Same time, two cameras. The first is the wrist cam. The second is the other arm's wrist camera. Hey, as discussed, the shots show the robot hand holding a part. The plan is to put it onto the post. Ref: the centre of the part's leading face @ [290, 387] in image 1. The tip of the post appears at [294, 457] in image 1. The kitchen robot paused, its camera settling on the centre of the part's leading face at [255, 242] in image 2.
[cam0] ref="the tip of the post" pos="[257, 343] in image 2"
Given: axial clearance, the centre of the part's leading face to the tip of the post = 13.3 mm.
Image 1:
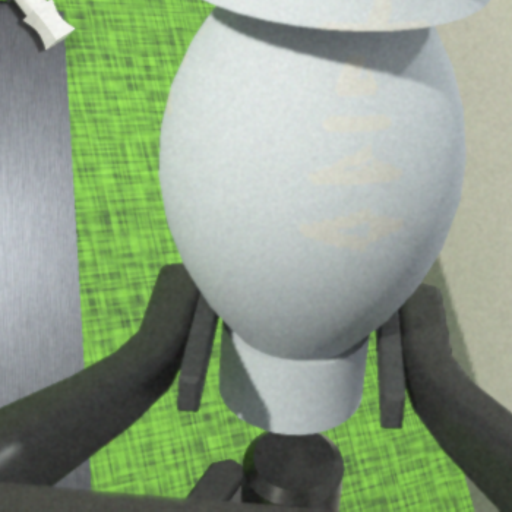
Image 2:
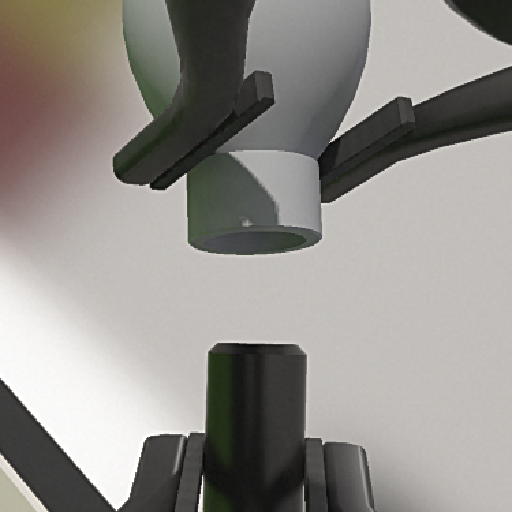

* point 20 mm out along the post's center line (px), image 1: [304, 343]
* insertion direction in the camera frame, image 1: [-0.07, 0.85, 0.52]
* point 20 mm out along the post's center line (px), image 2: [261, 193]
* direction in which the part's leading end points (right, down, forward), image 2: [0.04, 0.98, -0.19]
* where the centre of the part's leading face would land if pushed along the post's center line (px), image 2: [252, 343]
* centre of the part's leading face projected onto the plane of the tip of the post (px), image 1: [284, 461]
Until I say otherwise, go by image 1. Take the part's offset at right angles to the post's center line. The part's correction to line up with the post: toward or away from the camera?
Away
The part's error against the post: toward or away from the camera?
Toward
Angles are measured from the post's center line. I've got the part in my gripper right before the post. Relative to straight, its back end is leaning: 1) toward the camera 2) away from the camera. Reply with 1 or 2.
2
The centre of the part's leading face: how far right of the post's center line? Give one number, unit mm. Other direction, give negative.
-1.3
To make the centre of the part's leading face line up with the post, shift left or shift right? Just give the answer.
right
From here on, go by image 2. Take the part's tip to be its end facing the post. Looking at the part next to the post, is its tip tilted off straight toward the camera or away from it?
Its tip is tilted off toward the camera.
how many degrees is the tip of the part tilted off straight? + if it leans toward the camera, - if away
+7°
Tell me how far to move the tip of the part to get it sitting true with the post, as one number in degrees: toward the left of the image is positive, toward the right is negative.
4°
